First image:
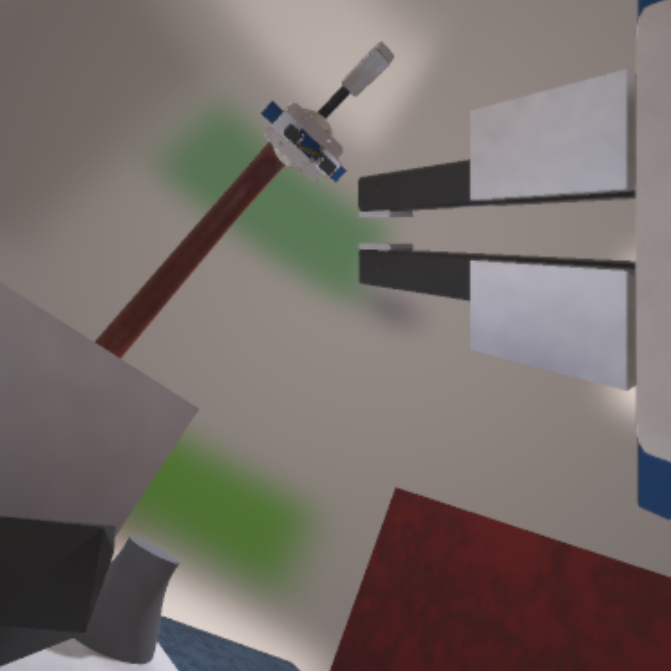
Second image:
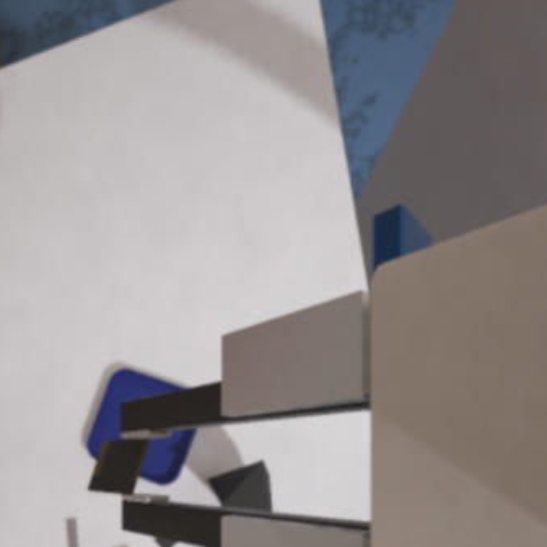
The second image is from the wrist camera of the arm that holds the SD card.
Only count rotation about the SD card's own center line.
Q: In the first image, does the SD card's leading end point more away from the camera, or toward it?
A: Toward

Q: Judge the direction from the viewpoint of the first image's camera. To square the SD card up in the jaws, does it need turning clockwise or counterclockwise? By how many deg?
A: Clockwise, 21.5°

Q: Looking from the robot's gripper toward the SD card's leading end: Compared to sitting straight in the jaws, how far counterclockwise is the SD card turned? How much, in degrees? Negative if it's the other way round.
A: -21.5
